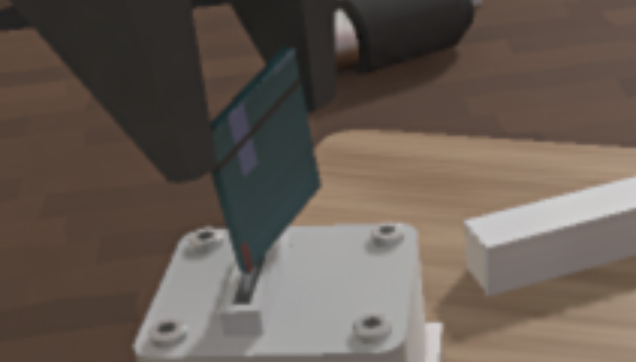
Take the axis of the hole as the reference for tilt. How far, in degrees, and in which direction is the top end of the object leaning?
4° to the left
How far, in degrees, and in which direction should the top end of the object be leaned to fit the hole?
4° to the right
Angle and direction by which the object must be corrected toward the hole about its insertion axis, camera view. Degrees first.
26° counterclockwise
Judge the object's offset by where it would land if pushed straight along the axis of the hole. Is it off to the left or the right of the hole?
right
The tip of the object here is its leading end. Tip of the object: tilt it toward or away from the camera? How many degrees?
Toward, 14°
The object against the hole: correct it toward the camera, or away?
toward the camera
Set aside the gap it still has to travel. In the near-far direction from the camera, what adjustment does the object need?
Move it nearer the camera.
